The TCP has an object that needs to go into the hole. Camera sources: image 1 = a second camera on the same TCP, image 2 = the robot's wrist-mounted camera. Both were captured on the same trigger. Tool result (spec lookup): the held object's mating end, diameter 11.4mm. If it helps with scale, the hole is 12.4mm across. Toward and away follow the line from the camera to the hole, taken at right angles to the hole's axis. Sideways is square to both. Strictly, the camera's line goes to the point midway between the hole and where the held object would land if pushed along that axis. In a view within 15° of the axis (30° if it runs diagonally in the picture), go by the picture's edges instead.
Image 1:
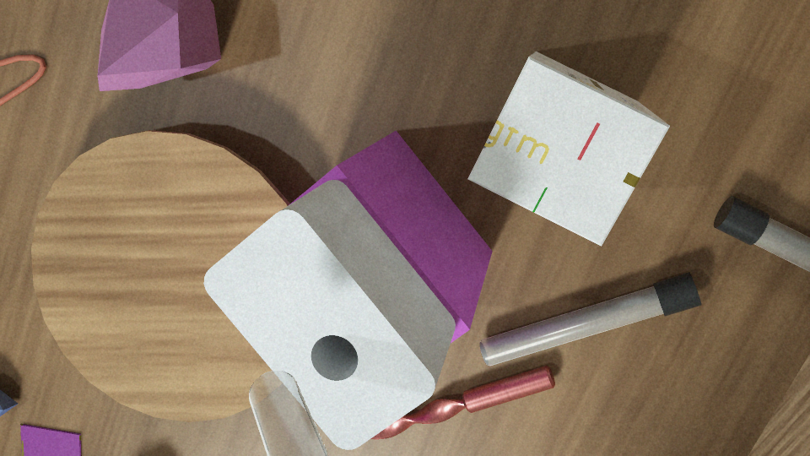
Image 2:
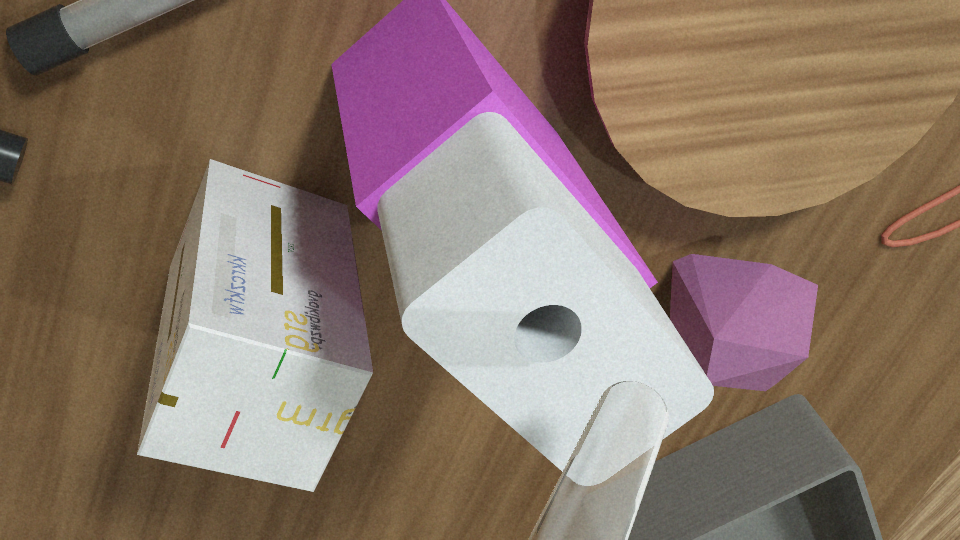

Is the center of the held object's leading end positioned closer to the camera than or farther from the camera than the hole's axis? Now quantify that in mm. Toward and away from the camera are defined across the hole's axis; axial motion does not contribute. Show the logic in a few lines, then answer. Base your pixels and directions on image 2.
Image 2: tip at (634,410), hole at (548,334)
Image 1: tip at (272,390), hole at (334,358)
Let g be the gap along the axis, d the offset away from image 2's camera, and s the offset to the right in image 2
s ≈ 7.5 mm
In image 2 it looks 16.7 mm out along the axis: 0.61 g + 0.79 d - 0.03 s = 16.7
In image 1 it looks 13.8 mm out along the axis: 0.46 g - 0.48 d + 0.75 s = 13.8
Solving: g = 22.2 mm, d = 4.3 mm
Answer: 4.3 mm farther
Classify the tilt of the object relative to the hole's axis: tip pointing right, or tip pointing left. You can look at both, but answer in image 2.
Right
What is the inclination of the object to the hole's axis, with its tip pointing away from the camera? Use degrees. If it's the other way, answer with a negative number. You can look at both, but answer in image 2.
23
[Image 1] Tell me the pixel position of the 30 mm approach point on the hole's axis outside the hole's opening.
(298,411)
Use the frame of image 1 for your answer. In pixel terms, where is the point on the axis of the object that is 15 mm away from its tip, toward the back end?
(287,428)
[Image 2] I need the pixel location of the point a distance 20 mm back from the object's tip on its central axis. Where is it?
(606,475)
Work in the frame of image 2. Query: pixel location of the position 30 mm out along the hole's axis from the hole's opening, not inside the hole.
(597,445)
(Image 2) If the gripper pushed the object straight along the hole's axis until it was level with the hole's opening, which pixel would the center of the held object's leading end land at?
(593,332)
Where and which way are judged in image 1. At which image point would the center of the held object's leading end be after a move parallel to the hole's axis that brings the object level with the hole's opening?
(302,353)
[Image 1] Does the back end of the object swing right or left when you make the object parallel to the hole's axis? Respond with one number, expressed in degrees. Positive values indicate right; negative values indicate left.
-31
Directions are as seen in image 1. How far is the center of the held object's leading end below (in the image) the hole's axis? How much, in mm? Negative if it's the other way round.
-0.7
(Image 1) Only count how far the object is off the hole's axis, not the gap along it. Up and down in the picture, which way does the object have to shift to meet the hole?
Down
